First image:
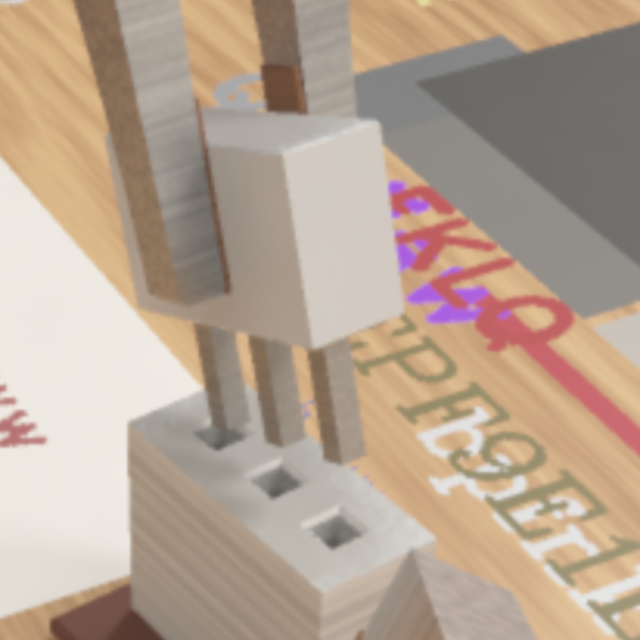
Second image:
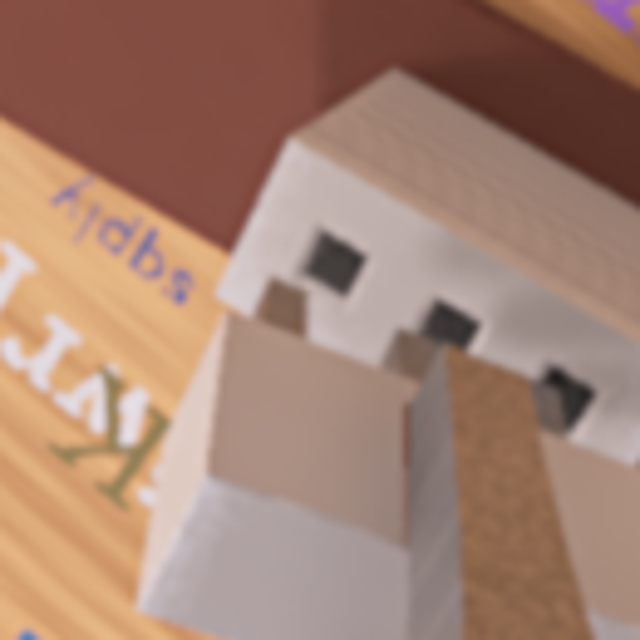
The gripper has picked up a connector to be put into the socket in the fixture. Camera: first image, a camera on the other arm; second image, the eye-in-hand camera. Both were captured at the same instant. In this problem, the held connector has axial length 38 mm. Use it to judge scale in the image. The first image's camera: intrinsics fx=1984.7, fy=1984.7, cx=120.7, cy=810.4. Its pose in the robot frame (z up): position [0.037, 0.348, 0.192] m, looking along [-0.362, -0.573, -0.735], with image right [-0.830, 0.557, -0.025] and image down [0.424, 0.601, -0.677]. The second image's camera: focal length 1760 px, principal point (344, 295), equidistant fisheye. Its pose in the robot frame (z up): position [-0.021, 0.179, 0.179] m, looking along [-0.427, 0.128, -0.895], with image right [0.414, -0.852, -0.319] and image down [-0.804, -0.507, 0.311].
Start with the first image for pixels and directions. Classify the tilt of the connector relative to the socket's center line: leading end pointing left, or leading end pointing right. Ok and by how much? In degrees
11.4° right

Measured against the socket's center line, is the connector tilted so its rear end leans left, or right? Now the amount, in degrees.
11.4° left

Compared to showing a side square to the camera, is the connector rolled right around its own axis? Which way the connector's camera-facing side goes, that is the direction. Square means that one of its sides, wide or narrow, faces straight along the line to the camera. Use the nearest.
yes

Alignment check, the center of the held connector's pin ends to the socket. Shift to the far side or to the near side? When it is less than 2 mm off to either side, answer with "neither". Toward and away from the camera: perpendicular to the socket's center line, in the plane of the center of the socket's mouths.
neither

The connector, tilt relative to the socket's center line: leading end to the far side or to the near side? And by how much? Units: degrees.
17.4° to the near side

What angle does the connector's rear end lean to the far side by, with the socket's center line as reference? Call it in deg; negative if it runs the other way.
17.4

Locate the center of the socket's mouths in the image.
(276, 478)

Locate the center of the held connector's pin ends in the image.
(286, 440)

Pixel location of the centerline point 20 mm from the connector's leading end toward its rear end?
(259, 280)

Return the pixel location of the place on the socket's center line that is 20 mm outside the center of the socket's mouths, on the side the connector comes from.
(281, 343)

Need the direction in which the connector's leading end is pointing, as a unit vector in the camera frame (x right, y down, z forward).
[0.20, 0.86, 0.48]

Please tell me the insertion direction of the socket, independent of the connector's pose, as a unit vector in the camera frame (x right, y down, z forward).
[0.02, 0.68, 0.74]

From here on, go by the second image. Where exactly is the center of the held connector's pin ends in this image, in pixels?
(408, 350)

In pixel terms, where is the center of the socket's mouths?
(446, 334)

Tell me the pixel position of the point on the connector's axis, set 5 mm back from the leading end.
(410, 380)

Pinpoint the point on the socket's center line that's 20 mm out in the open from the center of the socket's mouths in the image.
(379, 416)

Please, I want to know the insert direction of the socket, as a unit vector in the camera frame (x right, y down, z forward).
[0.32, -0.31, 0.90]

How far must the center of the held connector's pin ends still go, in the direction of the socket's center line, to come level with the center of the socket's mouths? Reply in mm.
6.9 mm

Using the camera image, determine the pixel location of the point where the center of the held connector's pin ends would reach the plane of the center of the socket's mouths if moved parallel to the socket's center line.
(430, 324)

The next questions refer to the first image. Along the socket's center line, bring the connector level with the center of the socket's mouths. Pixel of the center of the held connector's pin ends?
(284, 484)
